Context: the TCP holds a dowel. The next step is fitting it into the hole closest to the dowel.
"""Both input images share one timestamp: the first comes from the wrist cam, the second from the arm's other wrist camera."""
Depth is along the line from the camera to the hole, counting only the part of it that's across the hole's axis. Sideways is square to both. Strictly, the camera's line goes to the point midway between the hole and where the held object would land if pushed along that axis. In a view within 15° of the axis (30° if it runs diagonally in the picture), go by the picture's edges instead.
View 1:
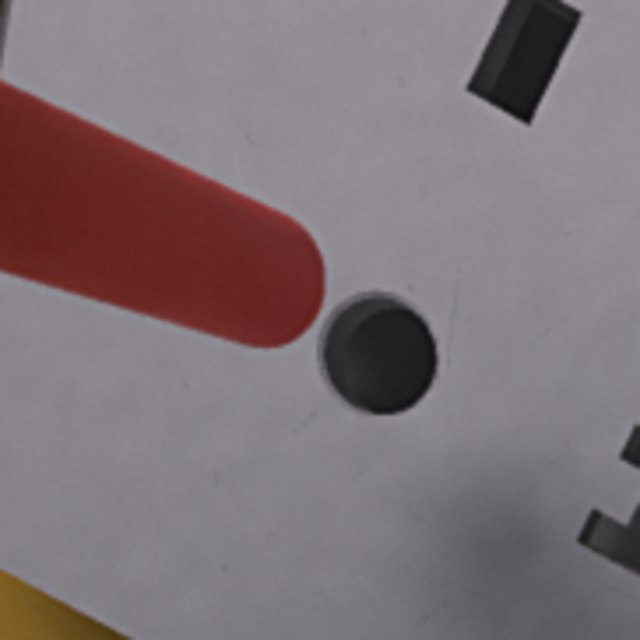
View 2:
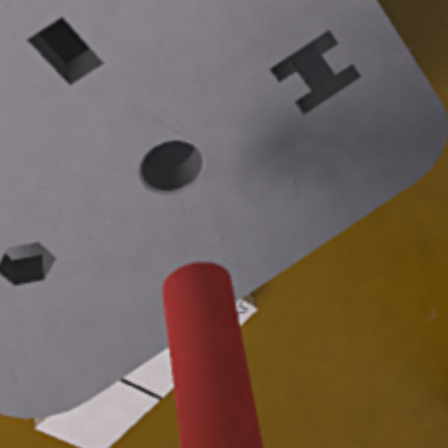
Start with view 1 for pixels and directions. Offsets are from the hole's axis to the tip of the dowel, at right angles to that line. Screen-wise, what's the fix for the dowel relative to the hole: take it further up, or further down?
Take it further down on the screen.
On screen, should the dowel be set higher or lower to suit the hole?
lower
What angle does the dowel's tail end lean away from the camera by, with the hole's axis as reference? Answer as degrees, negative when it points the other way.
+7
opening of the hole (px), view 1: x=379, y=356
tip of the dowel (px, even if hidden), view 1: x=267, y=281
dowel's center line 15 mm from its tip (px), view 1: x=155, y=238
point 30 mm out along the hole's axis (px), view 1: x=257, y=300
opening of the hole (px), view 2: x=172, y=167
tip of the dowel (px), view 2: x=196, y=281
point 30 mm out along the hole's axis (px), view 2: x=209, y=294
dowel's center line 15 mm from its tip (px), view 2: x=210, y=371
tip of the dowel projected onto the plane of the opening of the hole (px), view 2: x=163, y=165
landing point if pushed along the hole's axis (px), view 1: x=378, y=336
